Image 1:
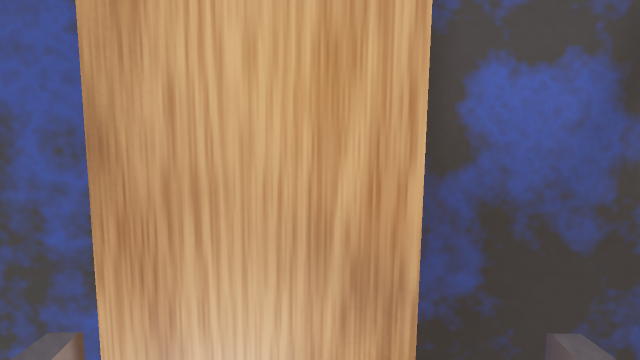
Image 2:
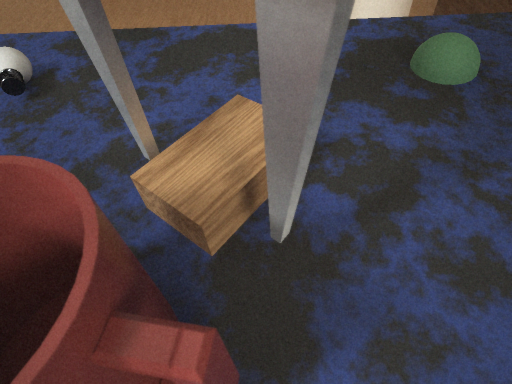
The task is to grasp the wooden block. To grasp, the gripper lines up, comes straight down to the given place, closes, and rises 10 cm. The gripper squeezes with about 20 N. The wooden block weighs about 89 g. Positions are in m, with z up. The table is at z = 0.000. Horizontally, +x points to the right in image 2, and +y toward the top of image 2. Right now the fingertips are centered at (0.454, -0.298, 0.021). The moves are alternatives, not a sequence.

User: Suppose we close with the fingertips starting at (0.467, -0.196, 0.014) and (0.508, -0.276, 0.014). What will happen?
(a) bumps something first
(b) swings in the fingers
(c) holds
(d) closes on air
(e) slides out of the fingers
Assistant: e

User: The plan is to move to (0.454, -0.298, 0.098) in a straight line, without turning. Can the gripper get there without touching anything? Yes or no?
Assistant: Yes

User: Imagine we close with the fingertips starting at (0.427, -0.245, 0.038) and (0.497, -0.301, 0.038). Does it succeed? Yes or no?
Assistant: No

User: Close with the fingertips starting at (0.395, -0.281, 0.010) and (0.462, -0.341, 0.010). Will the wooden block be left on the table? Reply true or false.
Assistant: true

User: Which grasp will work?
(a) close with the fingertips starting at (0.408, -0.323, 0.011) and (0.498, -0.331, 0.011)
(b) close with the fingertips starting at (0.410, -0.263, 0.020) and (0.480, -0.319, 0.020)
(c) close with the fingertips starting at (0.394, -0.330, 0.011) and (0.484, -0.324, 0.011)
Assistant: (b)

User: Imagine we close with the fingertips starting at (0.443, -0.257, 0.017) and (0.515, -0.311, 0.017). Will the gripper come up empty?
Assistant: Yes.
